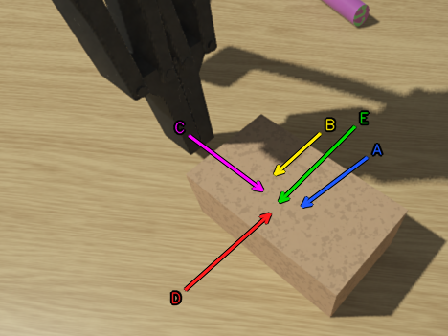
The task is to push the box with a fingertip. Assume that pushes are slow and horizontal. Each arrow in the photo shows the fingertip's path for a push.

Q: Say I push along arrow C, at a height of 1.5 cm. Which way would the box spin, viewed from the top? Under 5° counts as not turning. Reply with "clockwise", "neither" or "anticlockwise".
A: neither
